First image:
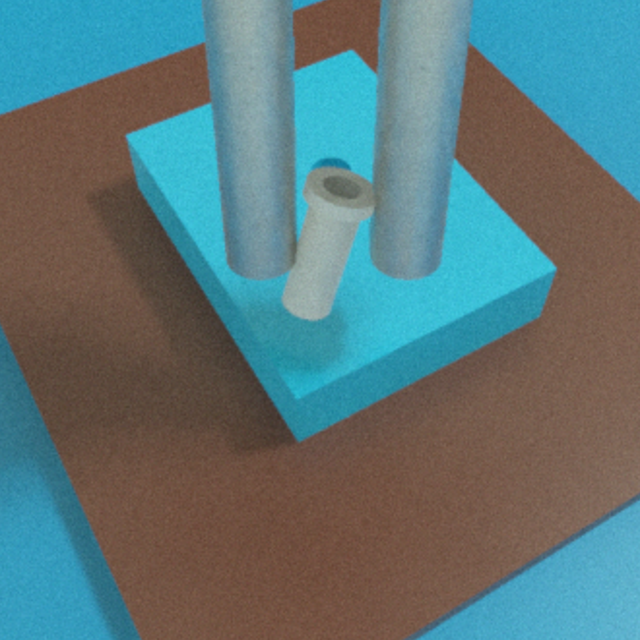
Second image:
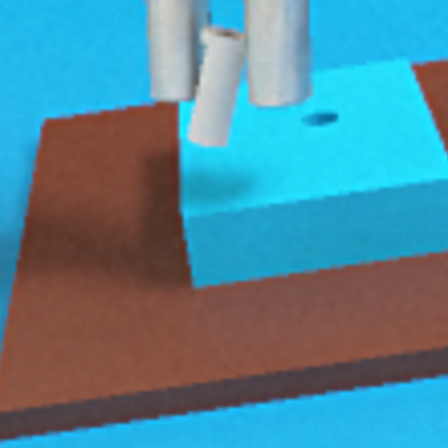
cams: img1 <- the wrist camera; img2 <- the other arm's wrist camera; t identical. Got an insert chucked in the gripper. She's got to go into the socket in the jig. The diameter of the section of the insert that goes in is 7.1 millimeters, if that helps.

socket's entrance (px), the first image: [331, 172]
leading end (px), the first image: [306, 303]
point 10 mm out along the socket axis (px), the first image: [331, 130]
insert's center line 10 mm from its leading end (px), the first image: [323, 247]
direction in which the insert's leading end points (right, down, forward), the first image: [-0.24, 0.76, 0.60]
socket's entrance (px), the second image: [320, 118]
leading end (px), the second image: [207, 141]
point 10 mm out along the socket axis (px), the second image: [313, 70]
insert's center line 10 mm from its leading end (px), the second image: [218, 87]
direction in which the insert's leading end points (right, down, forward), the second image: [-0.20, 0.96, 0.20]
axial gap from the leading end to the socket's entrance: 10 mm
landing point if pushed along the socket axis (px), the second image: [216, 194]
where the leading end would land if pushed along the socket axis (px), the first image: [307, 343]
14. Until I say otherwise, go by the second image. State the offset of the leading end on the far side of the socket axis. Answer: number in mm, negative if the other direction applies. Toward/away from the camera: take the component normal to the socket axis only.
-29
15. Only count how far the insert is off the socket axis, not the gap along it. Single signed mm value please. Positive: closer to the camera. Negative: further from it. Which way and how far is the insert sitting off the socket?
29
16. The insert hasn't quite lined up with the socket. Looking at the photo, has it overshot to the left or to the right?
It has overshot to the left.
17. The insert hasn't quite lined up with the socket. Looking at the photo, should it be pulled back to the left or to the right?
It should be pulled back to the right.
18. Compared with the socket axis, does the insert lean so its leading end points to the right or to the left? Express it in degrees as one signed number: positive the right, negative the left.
-20.2
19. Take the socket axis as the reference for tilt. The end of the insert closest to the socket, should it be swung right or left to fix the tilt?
It should be swung right.
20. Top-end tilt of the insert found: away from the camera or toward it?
The top end is tilted 6.8° away from the camera.
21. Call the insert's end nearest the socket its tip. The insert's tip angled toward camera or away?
toward
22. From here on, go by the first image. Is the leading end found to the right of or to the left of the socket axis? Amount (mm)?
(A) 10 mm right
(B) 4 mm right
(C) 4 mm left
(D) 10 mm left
C
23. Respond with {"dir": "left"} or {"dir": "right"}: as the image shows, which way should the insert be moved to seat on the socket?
{"dir": "right"}
